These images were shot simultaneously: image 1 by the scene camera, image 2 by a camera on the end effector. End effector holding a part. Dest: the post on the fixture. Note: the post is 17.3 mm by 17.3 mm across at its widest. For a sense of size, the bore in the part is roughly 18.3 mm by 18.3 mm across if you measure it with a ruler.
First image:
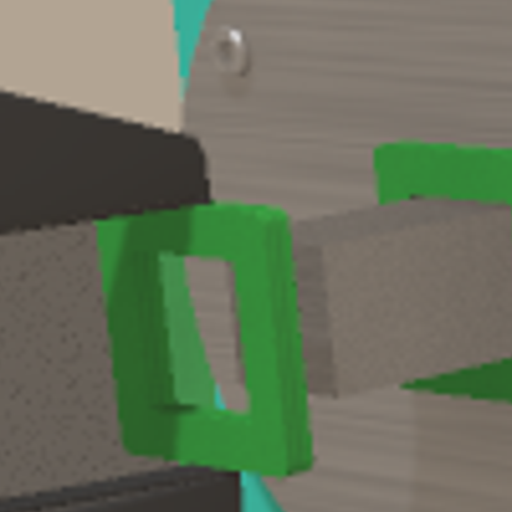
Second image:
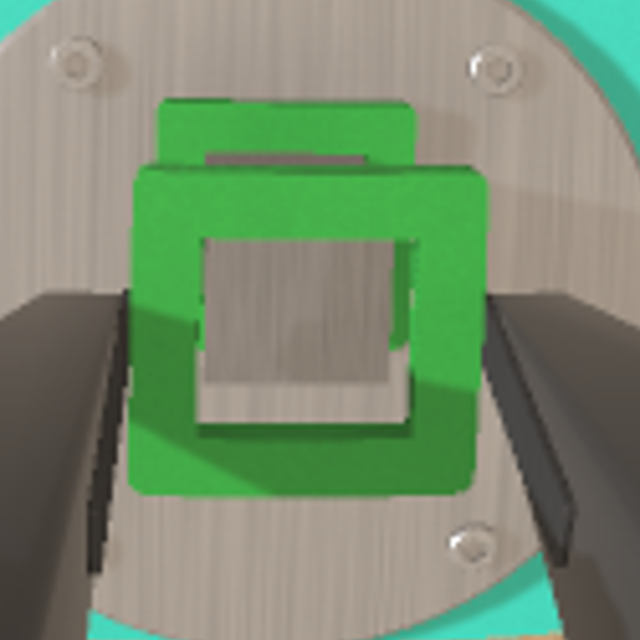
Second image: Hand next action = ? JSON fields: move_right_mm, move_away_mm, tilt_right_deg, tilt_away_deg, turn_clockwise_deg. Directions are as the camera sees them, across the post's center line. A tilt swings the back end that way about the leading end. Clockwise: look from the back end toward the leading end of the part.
{"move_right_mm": 0.0, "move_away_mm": 0.0, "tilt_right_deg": 0, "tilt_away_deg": 0, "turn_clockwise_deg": 0}
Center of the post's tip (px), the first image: [280, 316]
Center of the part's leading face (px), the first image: [218, 330]
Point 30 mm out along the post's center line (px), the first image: [69, 362]
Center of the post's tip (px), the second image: [298, 299]
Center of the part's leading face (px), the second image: [304, 328]
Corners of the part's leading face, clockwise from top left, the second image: [136, 161], [480, 163], [465, 475], [131, 476]
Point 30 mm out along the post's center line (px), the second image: [322, 412]
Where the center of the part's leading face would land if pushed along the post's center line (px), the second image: [298, 299]
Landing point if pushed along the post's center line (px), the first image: [280, 316]
